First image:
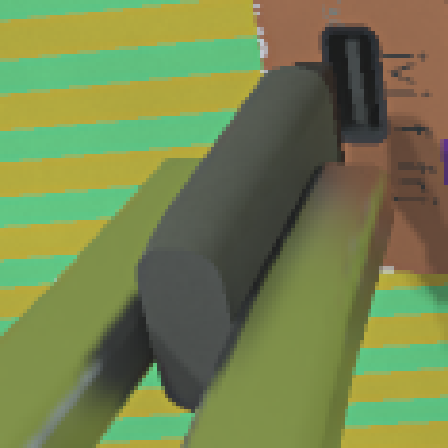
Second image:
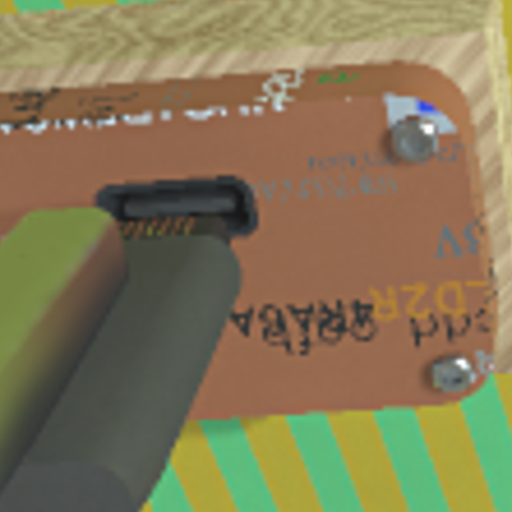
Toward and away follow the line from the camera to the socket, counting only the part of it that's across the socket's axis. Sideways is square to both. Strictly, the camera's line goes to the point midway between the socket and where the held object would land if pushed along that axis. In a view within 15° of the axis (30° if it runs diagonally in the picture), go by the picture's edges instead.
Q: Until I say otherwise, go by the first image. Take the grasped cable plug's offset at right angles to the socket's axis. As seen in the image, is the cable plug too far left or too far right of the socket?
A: Too far left
